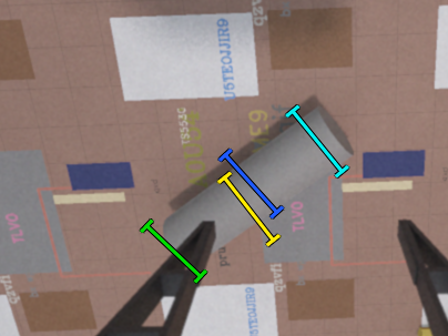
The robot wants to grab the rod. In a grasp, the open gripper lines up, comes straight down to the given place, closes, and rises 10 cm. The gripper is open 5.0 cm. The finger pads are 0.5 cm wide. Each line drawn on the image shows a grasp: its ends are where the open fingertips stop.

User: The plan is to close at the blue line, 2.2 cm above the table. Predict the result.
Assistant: It's held firmly, and lifts cleanly.
